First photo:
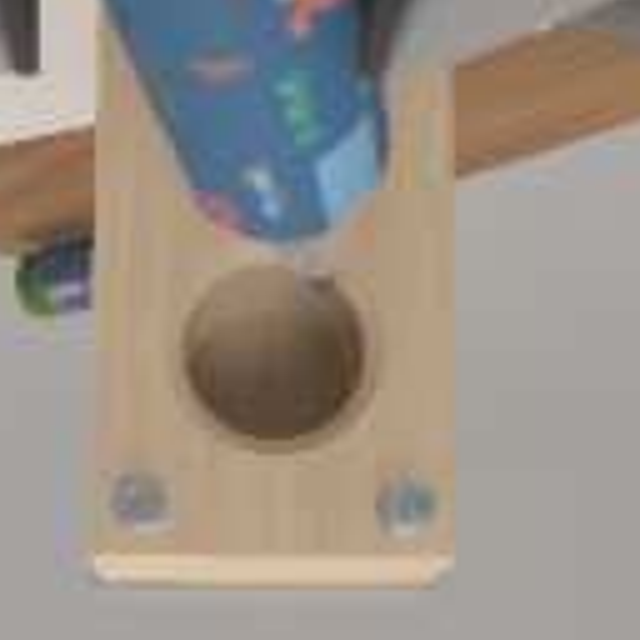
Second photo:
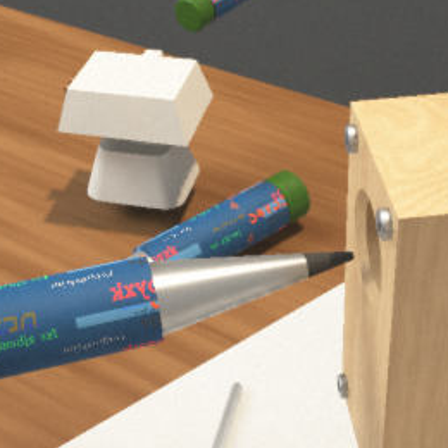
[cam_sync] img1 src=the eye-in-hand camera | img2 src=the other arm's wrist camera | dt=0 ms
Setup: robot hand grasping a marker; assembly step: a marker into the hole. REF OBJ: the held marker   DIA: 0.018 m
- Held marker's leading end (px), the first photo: (323, 285)
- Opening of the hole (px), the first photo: (275, 346)
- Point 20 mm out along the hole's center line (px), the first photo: (284, 298)
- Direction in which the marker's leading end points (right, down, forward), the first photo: [0.14, 0.16, 0.98]
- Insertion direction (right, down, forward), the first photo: [-0.01, 0.14, 0.99]
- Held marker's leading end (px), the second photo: (352, 255)
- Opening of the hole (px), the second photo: (367, 246)
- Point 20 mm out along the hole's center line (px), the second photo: (270, 256)
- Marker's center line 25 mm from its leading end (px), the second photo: (239, 280)
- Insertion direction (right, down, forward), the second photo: [1.00, -0.09, 0.04]
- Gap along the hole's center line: 2 mm
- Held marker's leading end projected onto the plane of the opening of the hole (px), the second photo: (361, 254)
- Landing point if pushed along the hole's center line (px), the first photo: (321, 289)
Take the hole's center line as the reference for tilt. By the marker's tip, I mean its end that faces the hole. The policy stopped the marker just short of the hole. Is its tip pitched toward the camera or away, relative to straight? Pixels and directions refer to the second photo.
Its tip is pitched away from the camera.
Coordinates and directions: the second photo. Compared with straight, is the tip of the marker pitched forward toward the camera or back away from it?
The tip is pitched back away from the camera.
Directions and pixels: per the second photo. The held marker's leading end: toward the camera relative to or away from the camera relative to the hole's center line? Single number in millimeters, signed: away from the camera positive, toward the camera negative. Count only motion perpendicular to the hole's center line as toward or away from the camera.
8
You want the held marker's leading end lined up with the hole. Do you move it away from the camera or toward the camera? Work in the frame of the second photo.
Toward
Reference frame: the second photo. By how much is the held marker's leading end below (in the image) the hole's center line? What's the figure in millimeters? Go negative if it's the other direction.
1
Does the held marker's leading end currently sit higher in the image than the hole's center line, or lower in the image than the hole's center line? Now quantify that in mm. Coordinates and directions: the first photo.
6 mm higher
